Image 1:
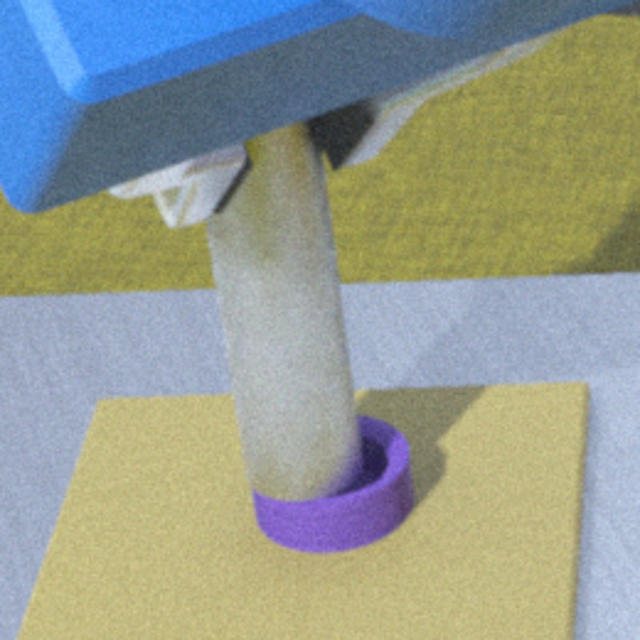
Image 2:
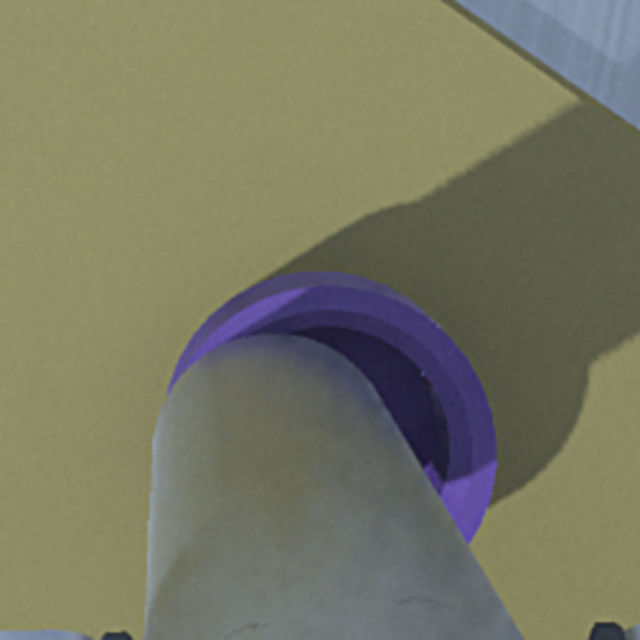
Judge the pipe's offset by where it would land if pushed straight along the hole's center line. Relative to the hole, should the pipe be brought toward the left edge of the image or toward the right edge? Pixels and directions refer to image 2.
It should be brought toward the right edge.
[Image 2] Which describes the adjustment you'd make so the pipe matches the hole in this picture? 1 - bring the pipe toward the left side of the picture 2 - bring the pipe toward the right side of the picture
2
